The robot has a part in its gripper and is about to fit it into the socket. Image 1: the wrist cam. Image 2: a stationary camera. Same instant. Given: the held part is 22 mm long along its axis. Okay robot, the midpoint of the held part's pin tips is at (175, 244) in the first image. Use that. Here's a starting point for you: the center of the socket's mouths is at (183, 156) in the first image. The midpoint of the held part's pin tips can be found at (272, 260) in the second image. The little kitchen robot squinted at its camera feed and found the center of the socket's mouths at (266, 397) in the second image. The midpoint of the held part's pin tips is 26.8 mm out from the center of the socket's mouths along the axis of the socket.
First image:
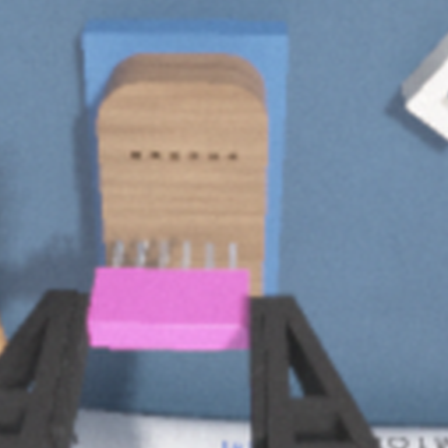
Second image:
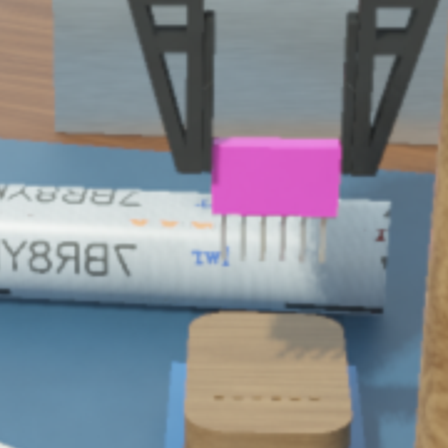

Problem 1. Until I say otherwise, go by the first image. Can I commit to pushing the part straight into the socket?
Yes. It's lined up and straight, so push it straight in.
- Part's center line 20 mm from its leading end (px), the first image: (169, 329)
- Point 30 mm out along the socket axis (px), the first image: (175, 256)
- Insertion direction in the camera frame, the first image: [0.00, -0.41, 0.91]
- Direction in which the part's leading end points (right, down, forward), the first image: [0.00, -0.42, 0.91]
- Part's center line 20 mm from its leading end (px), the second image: (276, 151)
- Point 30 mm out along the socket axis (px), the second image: (272, 243)
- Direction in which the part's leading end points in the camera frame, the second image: [0.00, 0.89, 0.46]
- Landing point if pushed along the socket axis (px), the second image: (267, 397)
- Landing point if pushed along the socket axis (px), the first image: (183, 157)
